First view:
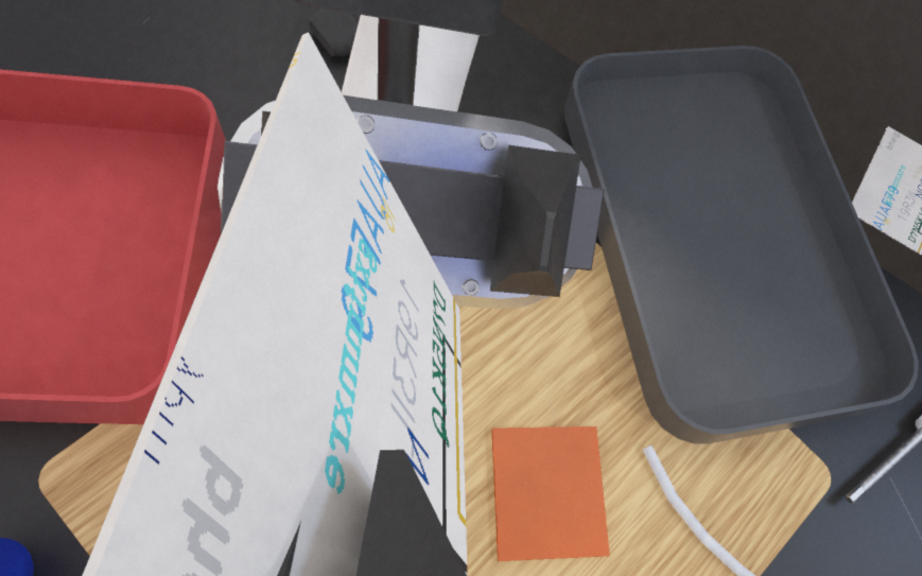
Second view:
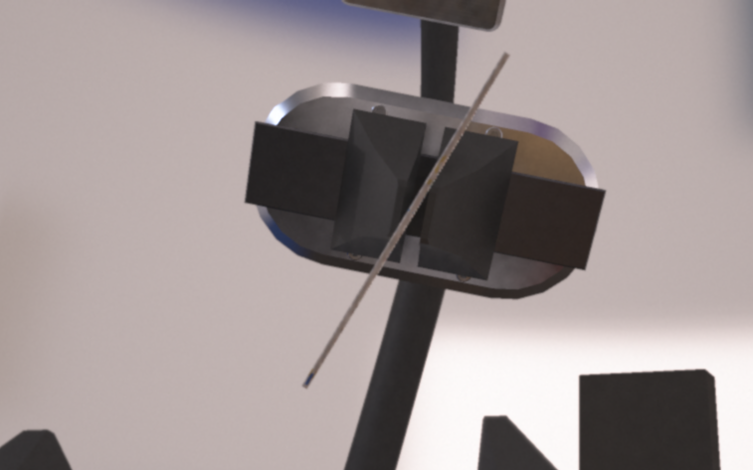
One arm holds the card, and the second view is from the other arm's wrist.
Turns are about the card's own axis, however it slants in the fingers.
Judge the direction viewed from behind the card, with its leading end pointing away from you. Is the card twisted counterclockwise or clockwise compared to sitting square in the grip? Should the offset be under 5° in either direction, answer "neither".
Counterclockwise
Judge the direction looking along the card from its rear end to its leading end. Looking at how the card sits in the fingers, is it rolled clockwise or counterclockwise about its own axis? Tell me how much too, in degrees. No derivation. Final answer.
Counterclockwise, 20.4°
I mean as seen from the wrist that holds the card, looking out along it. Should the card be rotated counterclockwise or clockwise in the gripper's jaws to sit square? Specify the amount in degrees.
Clockwise, 20.4°
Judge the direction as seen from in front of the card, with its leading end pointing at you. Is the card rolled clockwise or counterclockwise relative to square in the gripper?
Clockwise
